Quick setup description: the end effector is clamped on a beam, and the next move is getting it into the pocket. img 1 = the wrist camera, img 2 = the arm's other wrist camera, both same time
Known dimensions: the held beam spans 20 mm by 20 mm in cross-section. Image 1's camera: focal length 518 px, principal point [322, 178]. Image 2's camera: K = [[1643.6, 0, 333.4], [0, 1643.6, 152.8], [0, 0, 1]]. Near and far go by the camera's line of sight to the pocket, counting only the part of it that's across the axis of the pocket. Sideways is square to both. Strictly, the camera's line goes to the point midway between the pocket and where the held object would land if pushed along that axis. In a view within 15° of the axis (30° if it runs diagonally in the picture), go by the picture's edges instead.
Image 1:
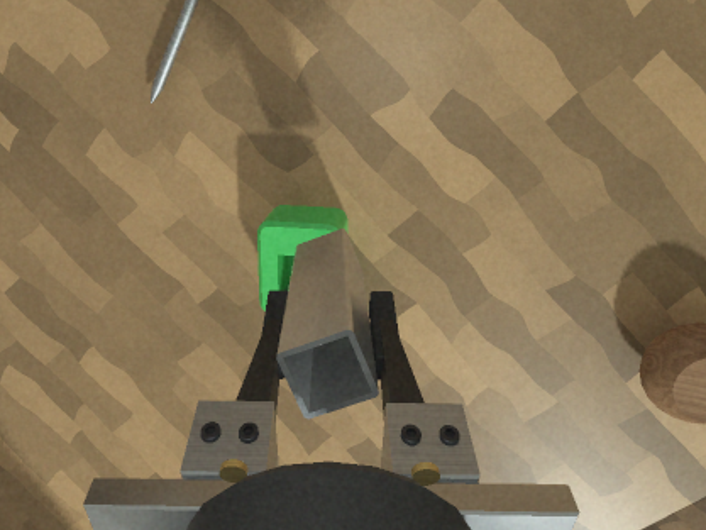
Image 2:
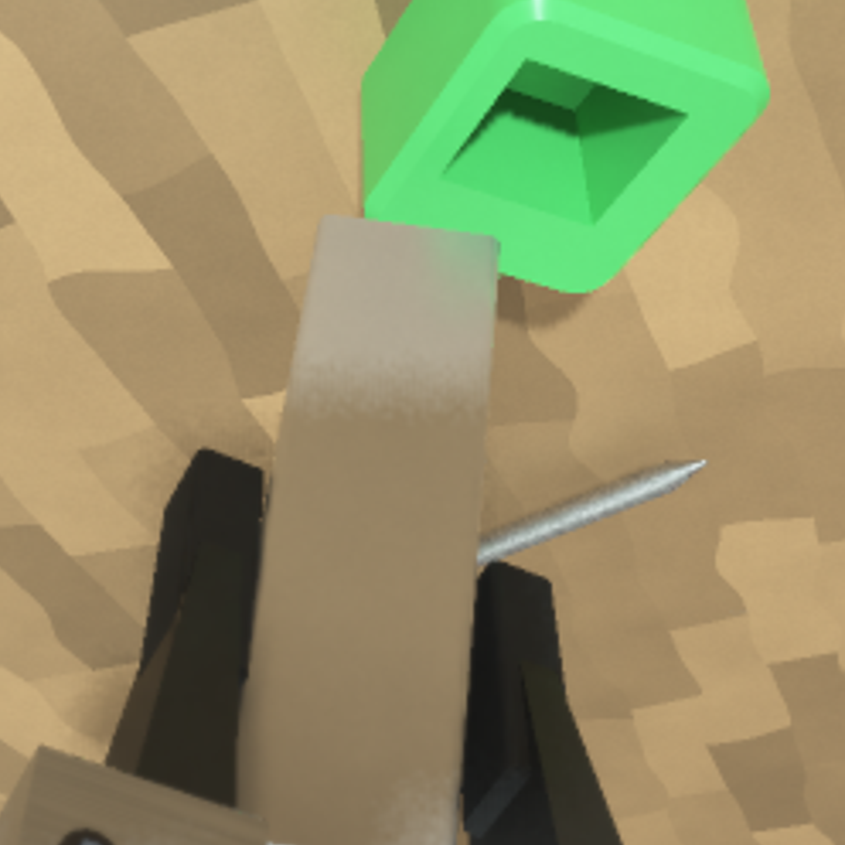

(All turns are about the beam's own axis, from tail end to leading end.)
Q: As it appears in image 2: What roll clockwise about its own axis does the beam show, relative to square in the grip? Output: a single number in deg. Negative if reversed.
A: -21.6

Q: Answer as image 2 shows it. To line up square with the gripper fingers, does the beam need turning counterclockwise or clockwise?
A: clockwise
